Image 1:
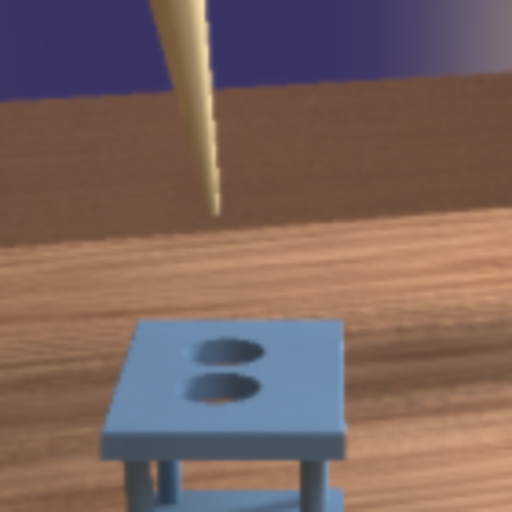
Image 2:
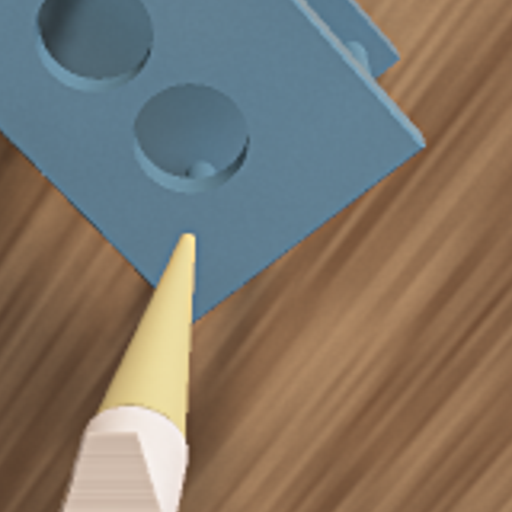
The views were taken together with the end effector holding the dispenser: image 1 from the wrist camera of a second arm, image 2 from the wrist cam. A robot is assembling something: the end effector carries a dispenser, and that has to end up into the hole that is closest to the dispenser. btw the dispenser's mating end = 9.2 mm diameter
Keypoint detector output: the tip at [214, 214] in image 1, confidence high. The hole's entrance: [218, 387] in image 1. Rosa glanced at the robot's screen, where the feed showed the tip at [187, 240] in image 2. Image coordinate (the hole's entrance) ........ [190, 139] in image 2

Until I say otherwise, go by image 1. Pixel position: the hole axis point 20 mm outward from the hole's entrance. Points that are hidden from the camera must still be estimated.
[214, 282]

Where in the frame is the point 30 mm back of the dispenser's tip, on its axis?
[184, 40]

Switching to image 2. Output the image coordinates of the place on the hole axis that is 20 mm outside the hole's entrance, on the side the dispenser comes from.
[185, 197]

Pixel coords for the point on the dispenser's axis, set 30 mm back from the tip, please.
[148, 392]

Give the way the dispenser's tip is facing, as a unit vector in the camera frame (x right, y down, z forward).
[0.17, -0.50, 0.85]

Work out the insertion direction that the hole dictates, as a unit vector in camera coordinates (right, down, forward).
[0.08, -0.42, 0.91]

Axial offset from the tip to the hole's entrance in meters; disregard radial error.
0.0326 m

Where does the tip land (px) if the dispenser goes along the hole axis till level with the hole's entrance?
[195, 140]

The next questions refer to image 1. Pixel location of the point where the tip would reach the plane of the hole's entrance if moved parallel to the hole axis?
[220, 388]

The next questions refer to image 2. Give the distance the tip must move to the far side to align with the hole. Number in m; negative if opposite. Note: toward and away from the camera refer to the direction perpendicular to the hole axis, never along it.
0.0000

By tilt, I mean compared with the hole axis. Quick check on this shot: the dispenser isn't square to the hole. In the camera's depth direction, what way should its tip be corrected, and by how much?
Away from the camera, 6°

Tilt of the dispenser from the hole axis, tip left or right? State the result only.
Right
